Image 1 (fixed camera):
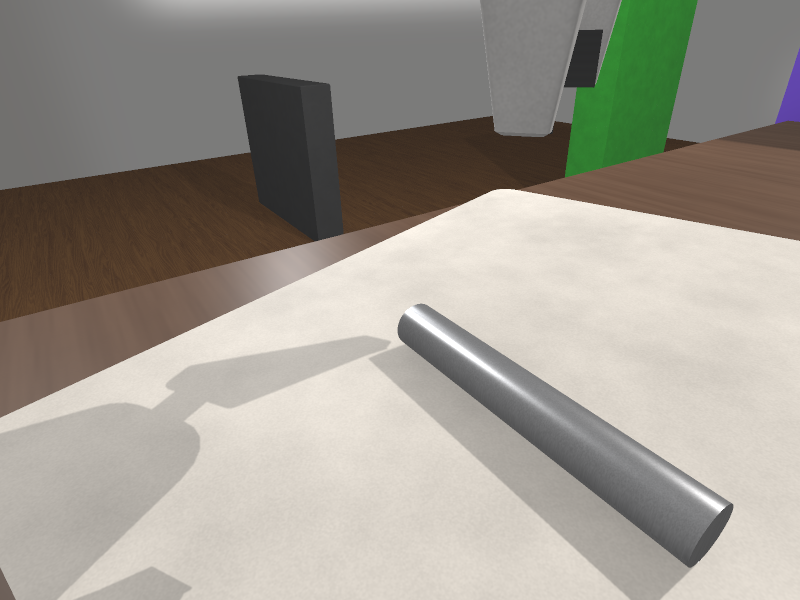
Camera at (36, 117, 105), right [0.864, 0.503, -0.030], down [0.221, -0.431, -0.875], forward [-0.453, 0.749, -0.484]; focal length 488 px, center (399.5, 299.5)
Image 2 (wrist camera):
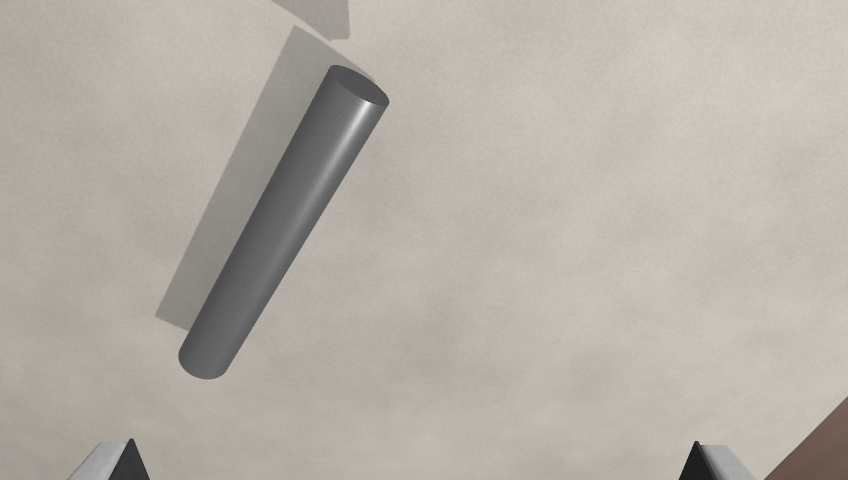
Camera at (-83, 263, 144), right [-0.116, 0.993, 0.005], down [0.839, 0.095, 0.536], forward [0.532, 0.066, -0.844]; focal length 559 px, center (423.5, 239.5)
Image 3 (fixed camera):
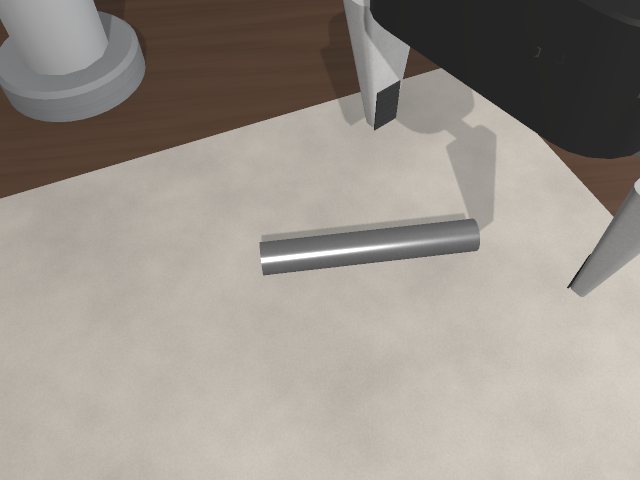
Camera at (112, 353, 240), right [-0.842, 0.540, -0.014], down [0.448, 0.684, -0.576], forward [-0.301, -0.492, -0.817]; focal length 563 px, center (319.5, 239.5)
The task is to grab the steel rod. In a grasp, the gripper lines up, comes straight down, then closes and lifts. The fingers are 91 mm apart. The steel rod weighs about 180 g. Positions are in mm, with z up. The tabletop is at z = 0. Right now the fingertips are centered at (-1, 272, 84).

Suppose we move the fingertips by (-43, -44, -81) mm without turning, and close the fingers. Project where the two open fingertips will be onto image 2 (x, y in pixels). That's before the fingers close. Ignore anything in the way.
(69, 46) and (442, 51)

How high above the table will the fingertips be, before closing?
3 mm

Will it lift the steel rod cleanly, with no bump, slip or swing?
No

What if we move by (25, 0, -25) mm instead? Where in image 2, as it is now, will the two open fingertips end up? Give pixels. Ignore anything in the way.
(205, 434) and (602, 436)
